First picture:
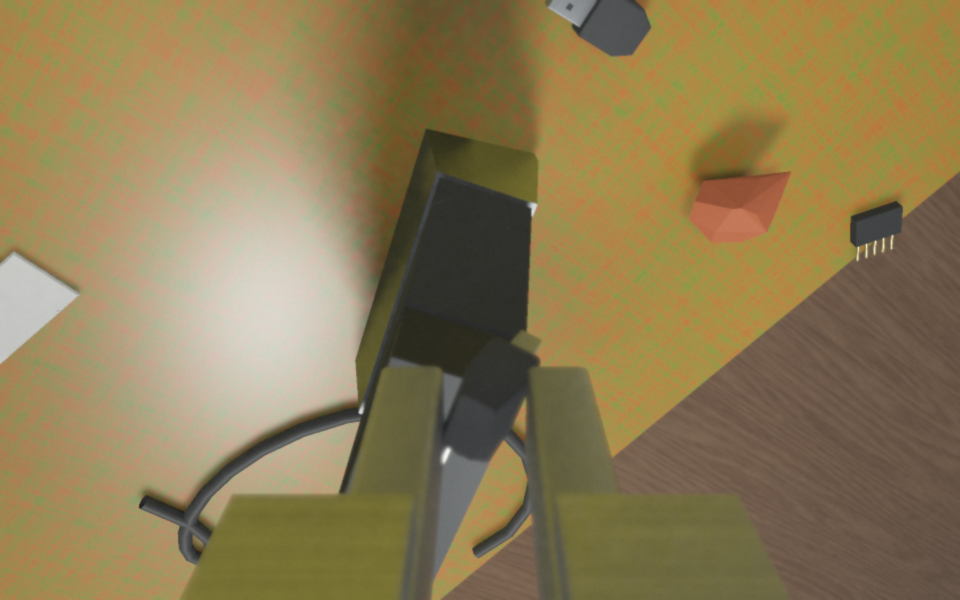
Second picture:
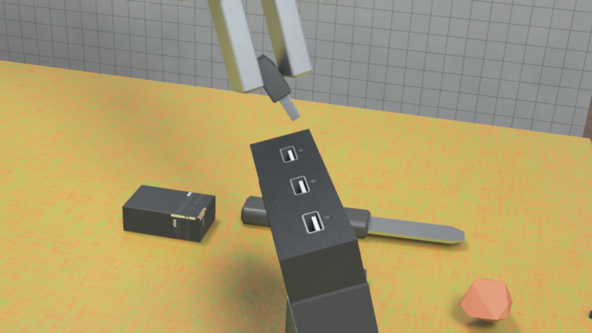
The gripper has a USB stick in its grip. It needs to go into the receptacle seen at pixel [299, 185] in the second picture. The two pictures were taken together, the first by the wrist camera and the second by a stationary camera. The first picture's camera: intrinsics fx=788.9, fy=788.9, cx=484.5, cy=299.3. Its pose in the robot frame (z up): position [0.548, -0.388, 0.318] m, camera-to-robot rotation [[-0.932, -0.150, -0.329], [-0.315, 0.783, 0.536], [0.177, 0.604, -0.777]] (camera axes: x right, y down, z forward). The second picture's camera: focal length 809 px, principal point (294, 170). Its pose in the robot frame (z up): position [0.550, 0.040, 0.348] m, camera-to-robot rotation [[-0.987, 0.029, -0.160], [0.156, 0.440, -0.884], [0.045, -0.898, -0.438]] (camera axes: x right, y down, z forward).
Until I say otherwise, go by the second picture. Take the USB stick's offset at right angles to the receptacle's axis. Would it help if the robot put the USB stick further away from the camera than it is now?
No
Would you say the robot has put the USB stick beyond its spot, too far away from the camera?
Yes
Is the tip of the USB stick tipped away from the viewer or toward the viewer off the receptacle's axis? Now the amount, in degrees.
10 deg toward
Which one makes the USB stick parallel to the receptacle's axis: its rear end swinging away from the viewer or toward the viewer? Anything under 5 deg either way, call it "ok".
Toward
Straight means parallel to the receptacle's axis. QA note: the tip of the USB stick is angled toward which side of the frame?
Right
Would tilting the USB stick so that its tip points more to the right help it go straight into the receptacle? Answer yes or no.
no
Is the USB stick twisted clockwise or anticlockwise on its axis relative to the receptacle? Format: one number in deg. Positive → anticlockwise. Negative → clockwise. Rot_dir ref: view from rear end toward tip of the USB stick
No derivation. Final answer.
0
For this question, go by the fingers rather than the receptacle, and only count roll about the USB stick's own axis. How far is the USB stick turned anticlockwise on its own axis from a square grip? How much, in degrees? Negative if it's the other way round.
-21
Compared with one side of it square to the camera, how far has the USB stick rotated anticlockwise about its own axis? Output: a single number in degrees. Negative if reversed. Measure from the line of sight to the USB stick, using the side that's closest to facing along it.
-2
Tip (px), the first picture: (520, 360)
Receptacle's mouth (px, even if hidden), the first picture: (401, 529)
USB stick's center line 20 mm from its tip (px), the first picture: (489, 400)
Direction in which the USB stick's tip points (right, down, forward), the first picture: [0.31, -0.27, 0.91]
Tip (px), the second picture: (295, 116)
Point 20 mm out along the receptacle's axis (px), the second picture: (289, 141)
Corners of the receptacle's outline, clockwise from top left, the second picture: (291, 179), (303, 176), (308, 191), (296, 194)
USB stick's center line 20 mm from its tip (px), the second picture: (272, 80)
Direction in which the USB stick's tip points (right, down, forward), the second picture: [0.53, 0.80, 0.29]
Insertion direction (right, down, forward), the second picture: [0.21, 0.86, 0.46]
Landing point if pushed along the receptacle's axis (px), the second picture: (296, 121)
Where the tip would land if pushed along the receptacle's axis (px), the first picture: (521, 351)
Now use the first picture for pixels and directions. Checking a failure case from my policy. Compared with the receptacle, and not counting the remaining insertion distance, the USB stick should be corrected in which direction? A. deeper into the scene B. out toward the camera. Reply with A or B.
A
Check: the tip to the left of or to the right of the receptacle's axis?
Right
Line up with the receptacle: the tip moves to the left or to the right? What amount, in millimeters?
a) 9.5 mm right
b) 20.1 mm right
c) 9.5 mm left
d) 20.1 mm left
d
